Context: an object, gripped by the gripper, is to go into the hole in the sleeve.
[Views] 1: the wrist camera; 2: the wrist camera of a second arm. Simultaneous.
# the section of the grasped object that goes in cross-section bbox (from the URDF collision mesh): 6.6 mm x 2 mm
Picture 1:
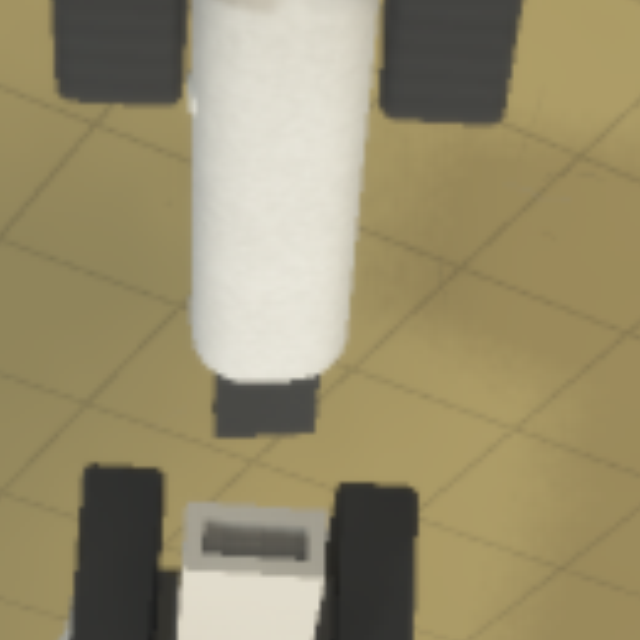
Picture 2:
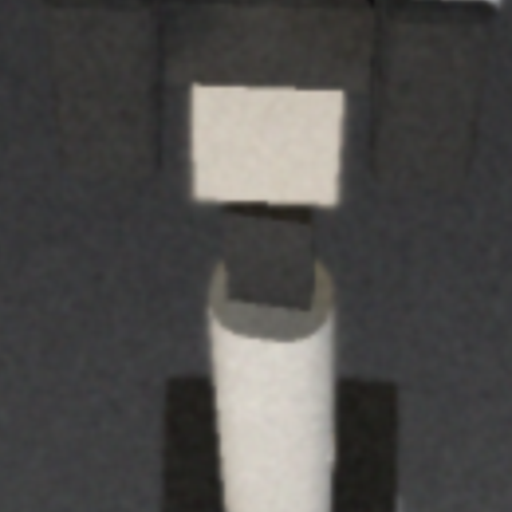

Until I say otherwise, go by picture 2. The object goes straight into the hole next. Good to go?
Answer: Not yet. Swing the object's rear end 2° toward the camera, pivoting on its leading end. Turn it 7° clockwise, as seen from its rear end. Move the object 4 mm toward the camera. Then slide it straight in.

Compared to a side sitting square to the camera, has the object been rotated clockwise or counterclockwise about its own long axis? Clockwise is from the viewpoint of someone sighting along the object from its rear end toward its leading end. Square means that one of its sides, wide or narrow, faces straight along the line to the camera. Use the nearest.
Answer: counterclockwise
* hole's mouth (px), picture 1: [255, 539]
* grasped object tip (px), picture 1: [263, 423]
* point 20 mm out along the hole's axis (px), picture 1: [272, 407]
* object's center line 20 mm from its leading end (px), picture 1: [272, 261]
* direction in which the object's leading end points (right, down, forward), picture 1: [-0.05, 0.39, 0.92]
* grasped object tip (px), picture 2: [267, 207]
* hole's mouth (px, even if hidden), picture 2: [266, 170]
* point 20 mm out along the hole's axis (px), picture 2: [262, 322]
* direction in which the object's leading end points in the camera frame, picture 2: [0.03, -0.35, -0.94]
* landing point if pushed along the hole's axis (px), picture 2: [269, 125]
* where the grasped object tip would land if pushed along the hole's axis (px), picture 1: [255, 489]

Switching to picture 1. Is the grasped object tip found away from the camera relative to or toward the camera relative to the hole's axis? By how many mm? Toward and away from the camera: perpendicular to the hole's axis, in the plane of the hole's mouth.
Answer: 4 mm away

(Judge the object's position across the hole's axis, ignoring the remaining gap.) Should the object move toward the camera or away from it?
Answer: toward
